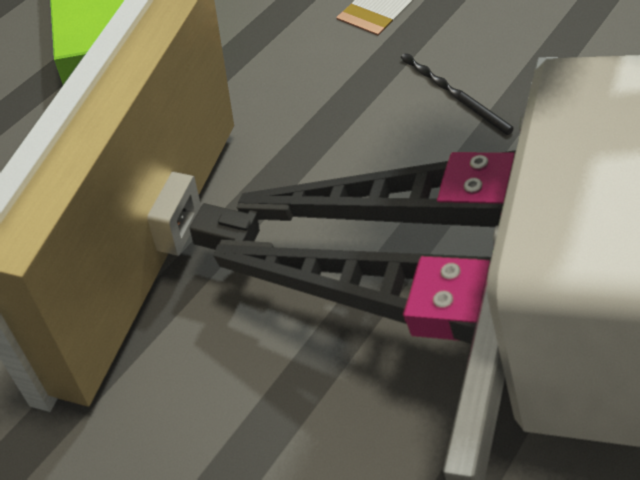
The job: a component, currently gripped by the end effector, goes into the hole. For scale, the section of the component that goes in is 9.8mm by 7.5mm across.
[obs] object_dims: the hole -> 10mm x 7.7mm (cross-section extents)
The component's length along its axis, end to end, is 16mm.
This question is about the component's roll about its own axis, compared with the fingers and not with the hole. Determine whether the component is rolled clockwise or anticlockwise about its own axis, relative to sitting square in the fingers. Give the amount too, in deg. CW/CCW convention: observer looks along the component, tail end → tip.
0°

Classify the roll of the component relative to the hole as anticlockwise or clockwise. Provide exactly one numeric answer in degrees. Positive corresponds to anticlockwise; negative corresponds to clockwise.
0

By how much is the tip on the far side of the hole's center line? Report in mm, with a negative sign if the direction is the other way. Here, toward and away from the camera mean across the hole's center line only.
0.7

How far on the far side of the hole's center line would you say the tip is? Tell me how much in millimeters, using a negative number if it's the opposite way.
0.7

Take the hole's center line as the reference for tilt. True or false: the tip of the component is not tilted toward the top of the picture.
False

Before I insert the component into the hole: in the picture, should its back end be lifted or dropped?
Lifted

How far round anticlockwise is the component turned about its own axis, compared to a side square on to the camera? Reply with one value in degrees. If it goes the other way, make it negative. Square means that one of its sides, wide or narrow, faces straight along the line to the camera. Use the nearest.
-35

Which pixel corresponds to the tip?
(198, 223)

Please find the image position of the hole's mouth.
(186, 216)

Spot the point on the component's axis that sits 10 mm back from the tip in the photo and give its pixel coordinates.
(231, 231)

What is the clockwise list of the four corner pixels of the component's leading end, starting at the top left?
(203, 201), (207, 219), (192, 245), (188, 228)

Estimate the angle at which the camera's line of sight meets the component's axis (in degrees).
69

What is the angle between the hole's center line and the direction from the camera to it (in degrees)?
69

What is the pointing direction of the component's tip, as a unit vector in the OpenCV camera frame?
[-0.94, -0.23, 0.23]

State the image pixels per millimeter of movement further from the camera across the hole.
1.3

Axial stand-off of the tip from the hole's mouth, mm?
3.6 mm

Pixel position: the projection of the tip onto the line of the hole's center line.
(198, 218)

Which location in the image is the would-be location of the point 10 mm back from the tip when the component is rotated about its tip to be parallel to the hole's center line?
(232, 230)

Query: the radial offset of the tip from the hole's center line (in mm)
1.5
